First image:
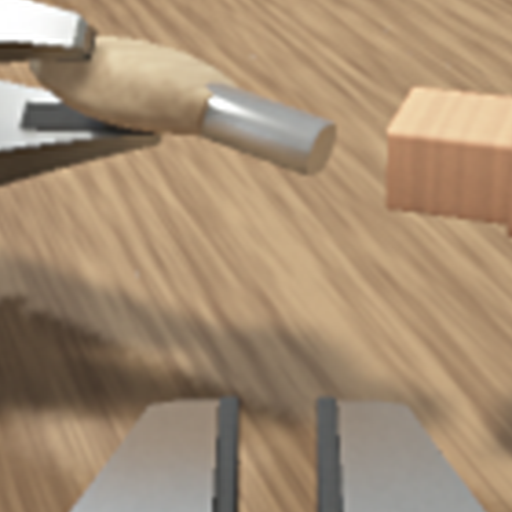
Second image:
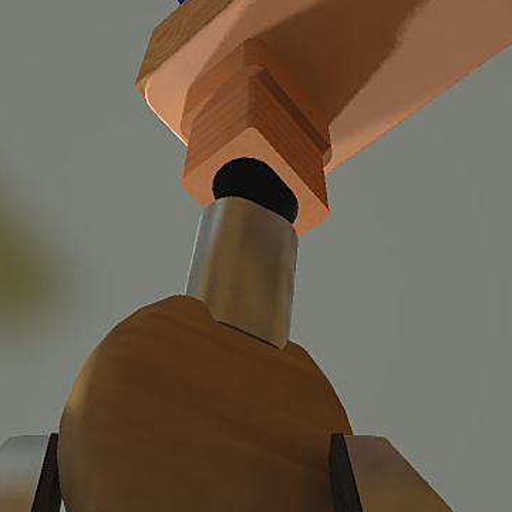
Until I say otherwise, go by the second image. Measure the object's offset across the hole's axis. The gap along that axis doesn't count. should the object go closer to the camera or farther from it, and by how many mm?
farther from the camera, 2.8 mm

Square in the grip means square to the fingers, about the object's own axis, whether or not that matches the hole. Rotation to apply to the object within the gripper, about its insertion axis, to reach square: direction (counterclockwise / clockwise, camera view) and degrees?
counterclockwise, 27°

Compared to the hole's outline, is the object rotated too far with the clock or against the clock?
against

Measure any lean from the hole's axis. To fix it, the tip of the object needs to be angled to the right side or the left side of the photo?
It needs to be angled to the left side.

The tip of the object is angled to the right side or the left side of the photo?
It is angled to the right side.

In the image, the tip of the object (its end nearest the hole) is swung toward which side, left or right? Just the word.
right

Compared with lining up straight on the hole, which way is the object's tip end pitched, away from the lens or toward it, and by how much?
Toward the lens, 12°

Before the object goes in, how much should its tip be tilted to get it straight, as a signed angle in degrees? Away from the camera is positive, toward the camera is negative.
+12°

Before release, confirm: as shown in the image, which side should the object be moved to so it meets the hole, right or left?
Right

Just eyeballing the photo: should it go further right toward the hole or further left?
It should go further right.

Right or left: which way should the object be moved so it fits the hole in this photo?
right
